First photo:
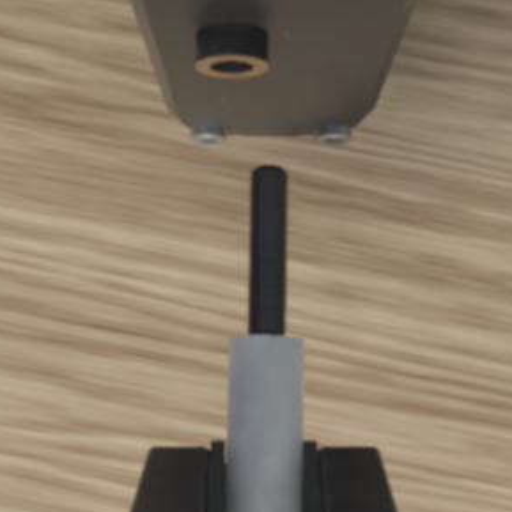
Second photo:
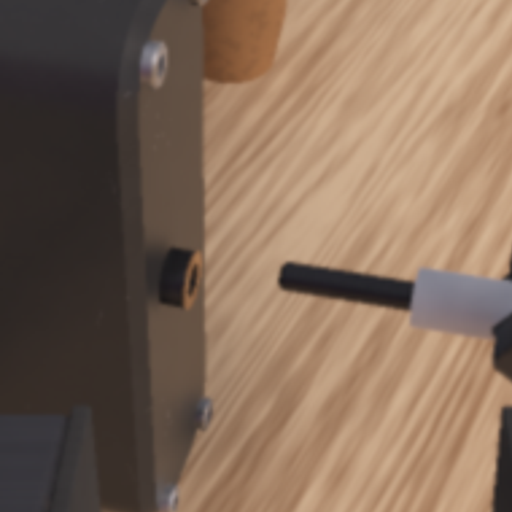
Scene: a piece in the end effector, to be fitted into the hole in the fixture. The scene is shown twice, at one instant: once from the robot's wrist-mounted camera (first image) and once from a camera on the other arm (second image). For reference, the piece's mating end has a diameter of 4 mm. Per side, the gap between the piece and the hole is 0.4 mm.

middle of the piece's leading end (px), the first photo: [269, 168]
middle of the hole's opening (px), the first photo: [231, 66]
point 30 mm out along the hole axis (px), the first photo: [231, 351]
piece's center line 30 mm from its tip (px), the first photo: [264, 456]
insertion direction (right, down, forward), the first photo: [0.00, -1.00, 0.06]
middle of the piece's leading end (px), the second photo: [280, 275]
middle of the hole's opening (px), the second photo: [192, 280]
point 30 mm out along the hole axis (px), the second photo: [419, 324]
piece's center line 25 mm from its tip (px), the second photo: [470, 306]
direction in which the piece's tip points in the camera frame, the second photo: [-0.97, -0.16, 0.20]
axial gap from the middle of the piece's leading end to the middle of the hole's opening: 10.8 mm
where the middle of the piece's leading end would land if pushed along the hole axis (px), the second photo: [201, 260]
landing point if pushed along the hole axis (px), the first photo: [269, 66]
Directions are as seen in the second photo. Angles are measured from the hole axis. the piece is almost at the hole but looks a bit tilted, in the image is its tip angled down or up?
its tip is angled down.
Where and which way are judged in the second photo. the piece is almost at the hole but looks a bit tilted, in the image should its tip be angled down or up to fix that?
its tip should be angled up.
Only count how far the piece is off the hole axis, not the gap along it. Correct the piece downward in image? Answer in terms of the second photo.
Yes
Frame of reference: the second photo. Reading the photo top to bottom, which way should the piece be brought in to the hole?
Toward the bottom
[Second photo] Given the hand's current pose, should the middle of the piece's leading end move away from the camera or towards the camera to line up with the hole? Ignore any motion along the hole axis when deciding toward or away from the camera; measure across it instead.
towards
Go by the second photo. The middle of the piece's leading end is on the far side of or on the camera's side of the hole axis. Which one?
far side
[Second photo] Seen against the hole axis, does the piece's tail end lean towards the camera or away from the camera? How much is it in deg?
towards, 3 degrees
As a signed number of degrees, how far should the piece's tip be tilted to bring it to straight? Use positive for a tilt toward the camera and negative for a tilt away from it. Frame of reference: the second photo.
+3°
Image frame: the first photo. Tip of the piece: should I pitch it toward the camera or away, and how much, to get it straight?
Toward, 3°
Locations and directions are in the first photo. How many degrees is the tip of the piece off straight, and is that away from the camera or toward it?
3°, away from the camera
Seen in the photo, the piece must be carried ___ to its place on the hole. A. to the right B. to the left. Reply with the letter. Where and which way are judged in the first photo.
B
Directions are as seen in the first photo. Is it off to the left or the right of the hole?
right
